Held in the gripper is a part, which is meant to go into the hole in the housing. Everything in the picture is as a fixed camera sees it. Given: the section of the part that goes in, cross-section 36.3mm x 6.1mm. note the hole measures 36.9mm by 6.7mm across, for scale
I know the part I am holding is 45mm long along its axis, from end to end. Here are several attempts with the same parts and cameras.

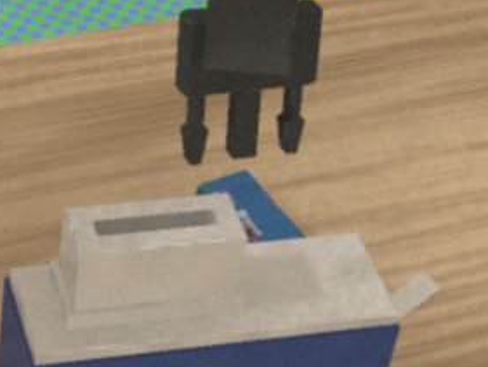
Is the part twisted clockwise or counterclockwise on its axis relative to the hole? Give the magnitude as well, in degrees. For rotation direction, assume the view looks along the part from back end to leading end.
2.4 deg counterclockwise
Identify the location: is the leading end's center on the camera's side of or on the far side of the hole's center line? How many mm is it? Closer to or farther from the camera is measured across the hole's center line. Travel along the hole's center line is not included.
8.6 mm to the far side
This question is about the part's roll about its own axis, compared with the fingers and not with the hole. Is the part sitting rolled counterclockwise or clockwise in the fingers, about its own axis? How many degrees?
24.9 deg counterclockwise
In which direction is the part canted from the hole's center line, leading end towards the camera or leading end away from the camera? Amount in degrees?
12.8 deg towards
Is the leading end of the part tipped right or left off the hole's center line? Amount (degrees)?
5.4 deg right

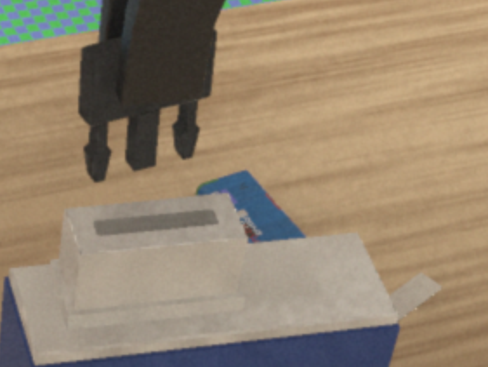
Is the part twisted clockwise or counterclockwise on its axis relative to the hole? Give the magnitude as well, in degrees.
11.6 deg counterclockwise
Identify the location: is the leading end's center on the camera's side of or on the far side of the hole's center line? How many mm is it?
18.0 mm to the far side
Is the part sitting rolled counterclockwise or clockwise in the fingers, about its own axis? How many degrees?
11.6 deg counterclockwise
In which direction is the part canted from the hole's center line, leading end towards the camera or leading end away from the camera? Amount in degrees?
2.6 deg towards
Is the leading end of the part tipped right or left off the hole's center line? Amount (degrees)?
3.0 deg right

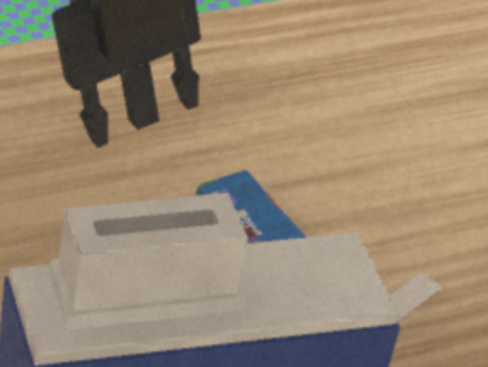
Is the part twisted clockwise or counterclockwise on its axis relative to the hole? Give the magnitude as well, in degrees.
11.5 deg counterclockwise
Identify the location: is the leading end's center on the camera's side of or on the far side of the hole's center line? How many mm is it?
12.2 mm to the far side
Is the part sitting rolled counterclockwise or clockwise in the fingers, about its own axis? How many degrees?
0.0 deg
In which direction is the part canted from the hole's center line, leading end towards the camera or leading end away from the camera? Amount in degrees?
0.6 deg towards
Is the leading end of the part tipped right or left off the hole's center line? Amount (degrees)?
14.3 deg right

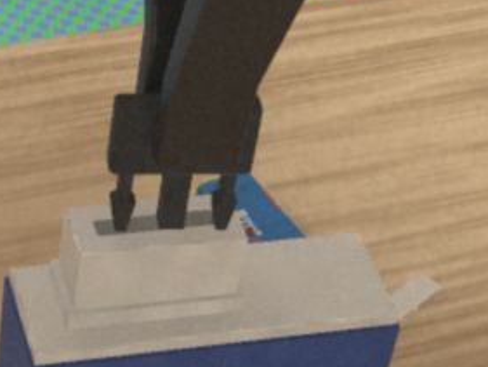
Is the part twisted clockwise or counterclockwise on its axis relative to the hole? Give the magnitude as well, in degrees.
7.4 deg clockwise
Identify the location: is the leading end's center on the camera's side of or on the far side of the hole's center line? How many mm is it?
7.3 mm to the camera's side
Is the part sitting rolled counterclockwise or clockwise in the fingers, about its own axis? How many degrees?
7.4 deg clockwise
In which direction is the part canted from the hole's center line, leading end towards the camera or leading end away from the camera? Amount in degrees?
0.0 deg
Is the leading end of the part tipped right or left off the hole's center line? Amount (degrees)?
0.0 deg

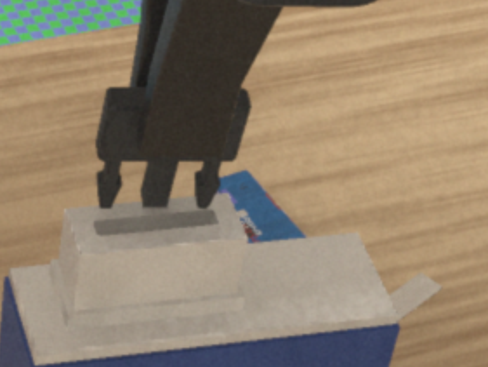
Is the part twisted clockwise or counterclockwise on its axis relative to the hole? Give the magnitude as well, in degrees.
6.0 deg clockwise
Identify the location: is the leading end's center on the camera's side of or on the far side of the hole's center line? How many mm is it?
7.0 mm to the far side
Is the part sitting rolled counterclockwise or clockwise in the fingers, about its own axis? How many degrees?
0.1 deg counterclockwise
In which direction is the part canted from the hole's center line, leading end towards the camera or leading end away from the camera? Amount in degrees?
7.8 deg away
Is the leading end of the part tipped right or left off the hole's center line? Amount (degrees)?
3.6 deg left

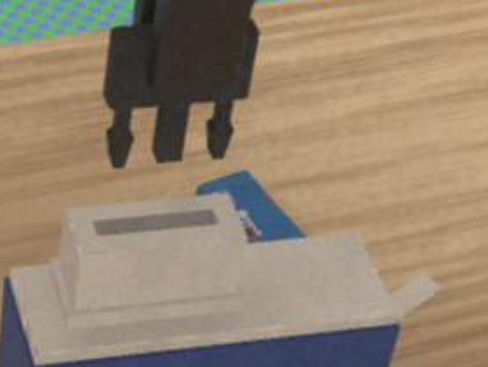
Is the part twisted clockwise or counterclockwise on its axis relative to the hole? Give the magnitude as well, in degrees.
0.0 deg
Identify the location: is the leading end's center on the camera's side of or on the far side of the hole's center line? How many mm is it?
0.0 mm
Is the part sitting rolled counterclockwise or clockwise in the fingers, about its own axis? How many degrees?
0.0 deg
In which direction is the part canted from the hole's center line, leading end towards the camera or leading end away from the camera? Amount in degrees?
0.0 deg
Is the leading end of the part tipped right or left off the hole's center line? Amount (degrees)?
0.0 deg

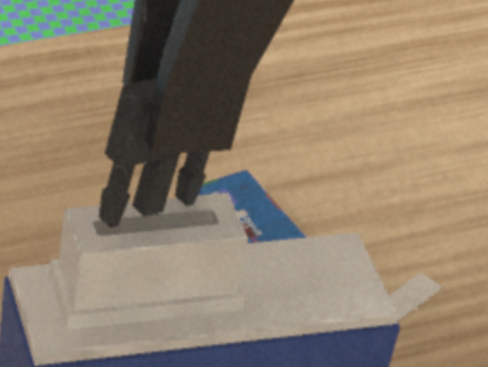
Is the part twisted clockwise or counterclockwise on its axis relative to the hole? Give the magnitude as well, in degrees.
22.7 deg counterclockwise
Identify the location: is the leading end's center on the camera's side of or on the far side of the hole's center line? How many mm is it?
1.2 mm to the far side
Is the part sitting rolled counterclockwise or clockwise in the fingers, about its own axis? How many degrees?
22.4 deg counterclockwise
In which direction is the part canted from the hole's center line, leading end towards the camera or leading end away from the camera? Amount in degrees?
7.8 deg towards
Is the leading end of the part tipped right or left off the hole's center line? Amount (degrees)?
6.3 deg left

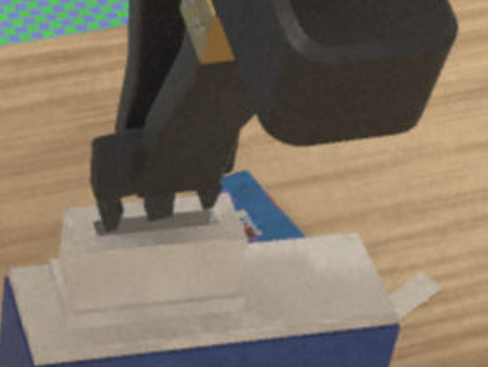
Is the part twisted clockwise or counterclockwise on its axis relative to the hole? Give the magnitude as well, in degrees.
2.4 deg counterclockwise
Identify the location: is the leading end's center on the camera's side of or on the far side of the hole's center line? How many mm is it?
0.1 mm to the far side
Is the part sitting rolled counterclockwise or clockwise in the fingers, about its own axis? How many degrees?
0.3 deg counterclockwise
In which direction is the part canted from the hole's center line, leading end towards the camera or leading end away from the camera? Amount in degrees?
21.0 deg away
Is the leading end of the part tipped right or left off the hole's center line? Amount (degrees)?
1.0 deg right
